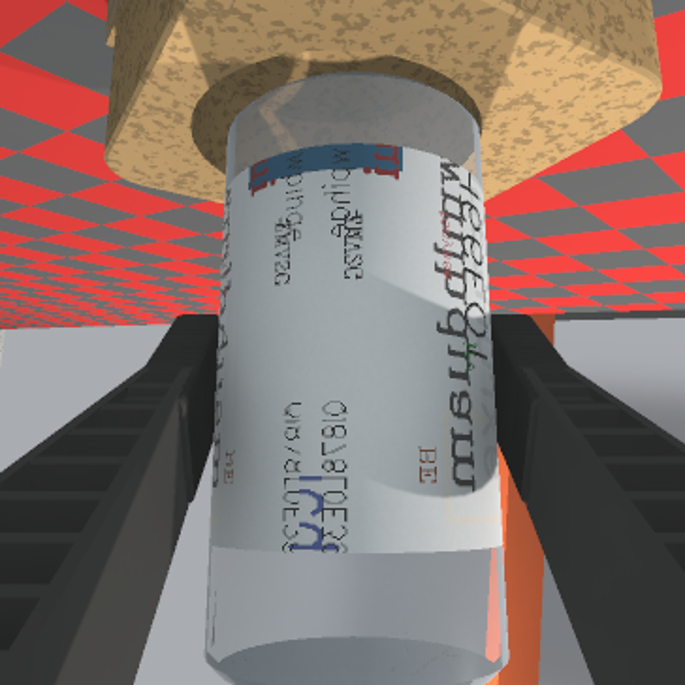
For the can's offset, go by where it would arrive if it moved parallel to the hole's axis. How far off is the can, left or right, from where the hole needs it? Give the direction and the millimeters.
3.4 mm right
